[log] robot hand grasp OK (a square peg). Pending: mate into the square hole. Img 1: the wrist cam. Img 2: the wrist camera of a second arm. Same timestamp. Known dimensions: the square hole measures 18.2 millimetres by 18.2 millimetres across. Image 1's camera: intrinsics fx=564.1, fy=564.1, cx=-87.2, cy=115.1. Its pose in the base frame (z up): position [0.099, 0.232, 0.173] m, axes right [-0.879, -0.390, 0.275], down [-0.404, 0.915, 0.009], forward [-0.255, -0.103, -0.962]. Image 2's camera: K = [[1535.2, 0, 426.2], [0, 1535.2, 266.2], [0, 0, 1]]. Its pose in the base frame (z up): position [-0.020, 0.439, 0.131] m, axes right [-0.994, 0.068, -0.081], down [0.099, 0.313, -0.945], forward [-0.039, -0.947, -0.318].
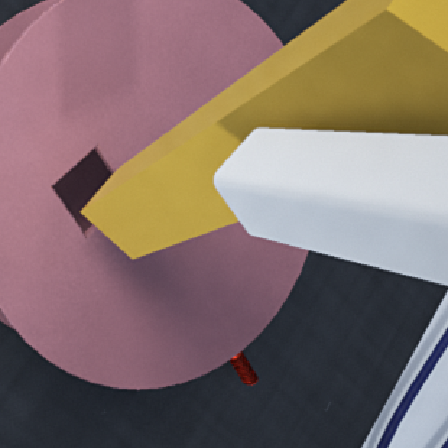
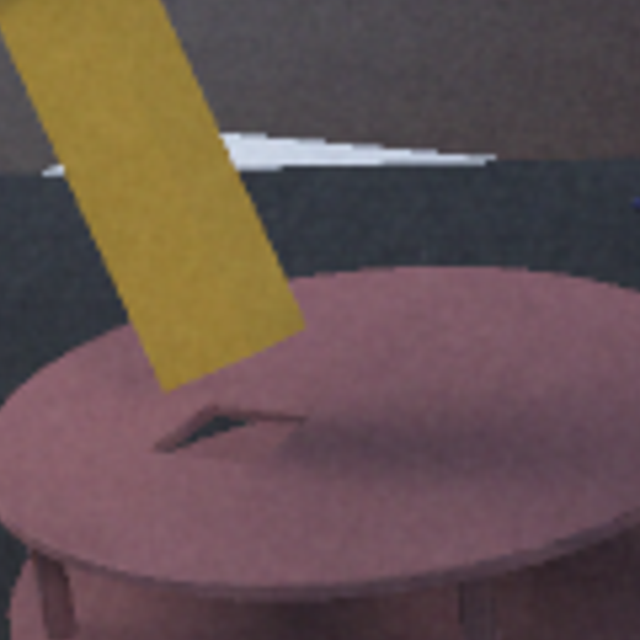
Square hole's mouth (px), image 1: (92, 191)
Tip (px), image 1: (125, 212)
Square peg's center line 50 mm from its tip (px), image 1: (241, 148)
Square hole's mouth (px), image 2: (232, 431)
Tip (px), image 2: (237, 359)
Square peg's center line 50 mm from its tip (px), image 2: (102, 61)
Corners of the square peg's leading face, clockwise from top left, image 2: (164, 392), (222, 364), (307, 327), (252, 354)
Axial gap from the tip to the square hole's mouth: 13.3 mm
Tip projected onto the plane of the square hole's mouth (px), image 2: (247, 438)
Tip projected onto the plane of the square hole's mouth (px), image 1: (95, 204)
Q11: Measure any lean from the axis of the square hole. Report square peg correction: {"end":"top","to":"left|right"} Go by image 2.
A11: {"end":"top","to":"right"}
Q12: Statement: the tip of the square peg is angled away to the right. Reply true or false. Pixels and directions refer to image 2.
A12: true
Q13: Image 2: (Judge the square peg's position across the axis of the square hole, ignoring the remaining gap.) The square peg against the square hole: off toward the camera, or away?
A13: toward the camera
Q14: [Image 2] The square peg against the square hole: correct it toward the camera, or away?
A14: away
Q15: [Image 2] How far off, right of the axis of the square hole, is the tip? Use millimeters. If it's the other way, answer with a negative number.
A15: 2.2
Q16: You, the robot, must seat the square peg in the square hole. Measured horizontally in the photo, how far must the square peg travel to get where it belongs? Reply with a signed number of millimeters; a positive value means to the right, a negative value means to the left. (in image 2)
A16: -2.2 mm
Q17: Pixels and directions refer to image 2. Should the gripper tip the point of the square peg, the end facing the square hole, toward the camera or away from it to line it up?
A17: Away from it
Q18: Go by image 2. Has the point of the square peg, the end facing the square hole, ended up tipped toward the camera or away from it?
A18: Toward the camera
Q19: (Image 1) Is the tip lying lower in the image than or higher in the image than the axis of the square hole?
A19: Lower
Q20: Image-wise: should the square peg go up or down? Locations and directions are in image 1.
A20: Up
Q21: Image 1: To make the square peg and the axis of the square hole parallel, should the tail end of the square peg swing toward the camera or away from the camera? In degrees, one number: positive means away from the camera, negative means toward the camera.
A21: 16
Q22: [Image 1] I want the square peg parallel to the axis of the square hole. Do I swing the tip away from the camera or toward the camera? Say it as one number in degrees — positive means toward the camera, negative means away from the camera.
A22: 16
